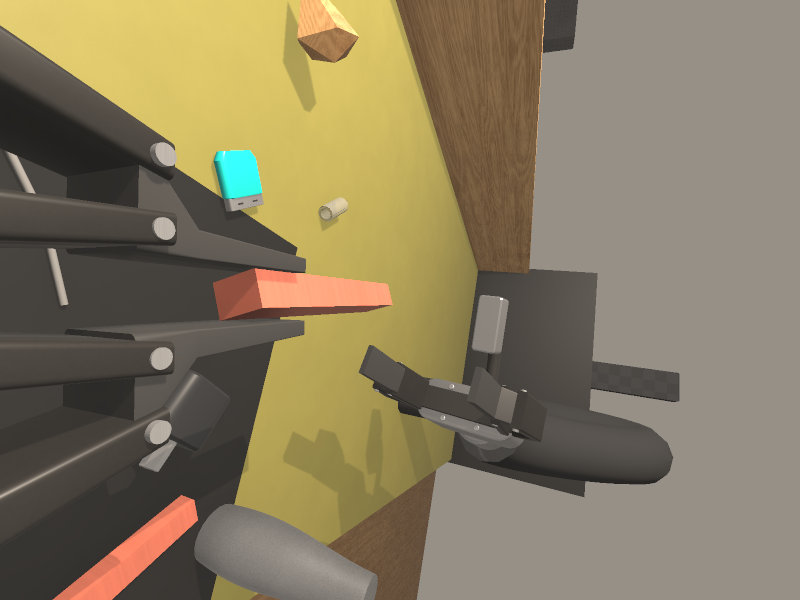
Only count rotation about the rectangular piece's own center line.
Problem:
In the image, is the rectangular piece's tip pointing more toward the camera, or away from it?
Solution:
away

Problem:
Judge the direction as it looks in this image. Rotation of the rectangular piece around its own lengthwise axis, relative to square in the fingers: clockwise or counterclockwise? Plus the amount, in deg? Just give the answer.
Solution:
counterclockwise, 15 deg
